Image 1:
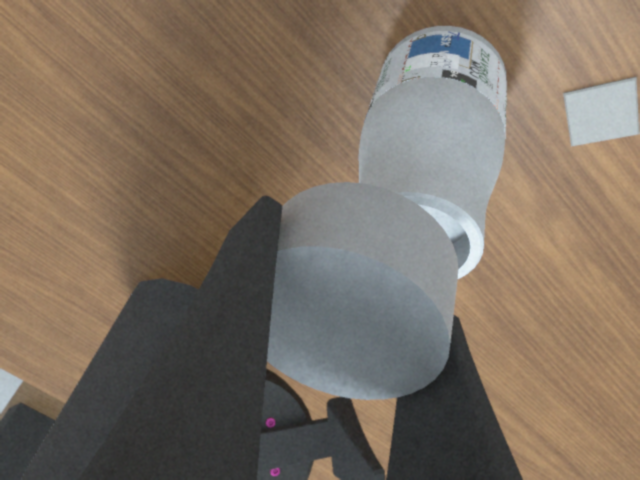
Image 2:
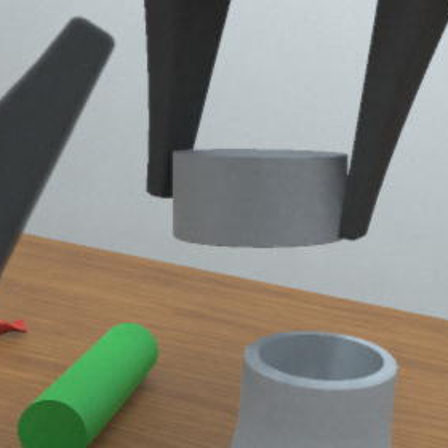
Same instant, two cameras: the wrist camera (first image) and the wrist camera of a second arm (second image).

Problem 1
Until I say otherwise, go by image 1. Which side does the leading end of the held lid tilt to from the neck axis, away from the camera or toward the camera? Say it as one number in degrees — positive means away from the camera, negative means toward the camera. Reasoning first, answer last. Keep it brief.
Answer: If it were straight, the held lid would be seen about 51° from end-on
It's seen about 43° from end-on
Its tail end leans 51 - 43 = 8° toward the camera, so its leading end points away from the camera
Answer: 8
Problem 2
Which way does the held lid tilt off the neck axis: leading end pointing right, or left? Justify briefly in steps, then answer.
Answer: Leading end at (359, 262)
20 mm back along its center line: (337, 329)
If it were straight, that would be at (339, 338)
The difference has a component of 3.6 px left
At about 5.1 px/mm, that's 3.6 / 5.1 = 0.7 mm
Its tail end leans asin(0.7 / 20) = 2° that way, so its leading end points right
Answer: Right
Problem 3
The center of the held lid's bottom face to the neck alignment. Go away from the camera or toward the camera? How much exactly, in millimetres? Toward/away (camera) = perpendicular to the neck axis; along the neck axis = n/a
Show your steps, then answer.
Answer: Image 1: leading end at (359, 262), neck at (412, 244)
Image 2: leading end at (260, 235), neck at (321, 356)
Let g be the gap along the axis, d the offset away from image 1's camera, and s the offset to the right in image 1
s ≈ -11.8 mm
In image 1 it looks 6.0 mm out along the axis: 0.74 g + 0.67 d + 0.04 s = 6.0
In image 2 it looks 28.1 mm out along the axis: 0.94 g - 0.33 d + 0.13 s = 28.1
Solving: g = 25.2 mm, d = -18.1 mm
Answer: 18.1 mm away
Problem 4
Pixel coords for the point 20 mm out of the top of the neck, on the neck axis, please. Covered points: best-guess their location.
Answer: (402, 302)
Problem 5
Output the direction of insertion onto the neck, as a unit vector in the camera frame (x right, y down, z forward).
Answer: [0.25, -0.72, 0.65]
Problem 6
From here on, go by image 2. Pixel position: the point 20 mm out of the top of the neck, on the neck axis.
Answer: (329, 277)
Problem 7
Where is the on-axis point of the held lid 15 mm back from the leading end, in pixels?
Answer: (261, 175)
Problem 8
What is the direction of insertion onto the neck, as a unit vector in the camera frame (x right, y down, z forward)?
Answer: [-0.10, 0.97, 0.22]
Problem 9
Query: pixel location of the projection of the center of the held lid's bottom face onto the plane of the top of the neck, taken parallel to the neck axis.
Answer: (252, 332)
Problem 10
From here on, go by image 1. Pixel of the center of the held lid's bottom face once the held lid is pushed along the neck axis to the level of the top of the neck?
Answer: (378, 187)
